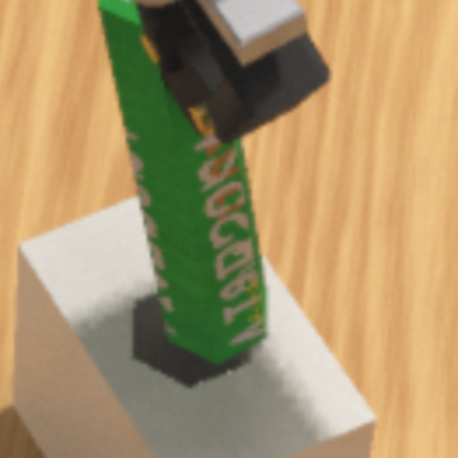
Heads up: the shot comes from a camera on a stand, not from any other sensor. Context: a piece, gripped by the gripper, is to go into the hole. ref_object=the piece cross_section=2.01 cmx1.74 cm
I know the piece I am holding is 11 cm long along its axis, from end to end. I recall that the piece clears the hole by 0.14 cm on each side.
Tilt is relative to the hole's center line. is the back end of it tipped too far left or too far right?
left
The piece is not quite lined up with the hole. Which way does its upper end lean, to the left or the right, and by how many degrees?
To the left, 8°
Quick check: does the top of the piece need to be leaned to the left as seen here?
No.
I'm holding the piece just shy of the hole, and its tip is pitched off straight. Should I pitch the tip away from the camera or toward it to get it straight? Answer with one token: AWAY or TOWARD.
TOWARD
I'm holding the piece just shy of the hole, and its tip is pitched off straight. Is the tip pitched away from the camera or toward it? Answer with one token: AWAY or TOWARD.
AWAY
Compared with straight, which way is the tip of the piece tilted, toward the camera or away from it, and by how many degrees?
Away from the camera, 9°
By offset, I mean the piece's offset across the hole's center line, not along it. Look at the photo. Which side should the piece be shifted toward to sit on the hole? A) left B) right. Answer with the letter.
A
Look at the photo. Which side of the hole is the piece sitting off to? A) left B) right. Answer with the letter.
B
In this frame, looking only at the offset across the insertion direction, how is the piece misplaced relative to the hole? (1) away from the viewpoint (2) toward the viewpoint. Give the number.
1
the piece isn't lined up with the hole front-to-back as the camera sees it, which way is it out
back, away from the camera
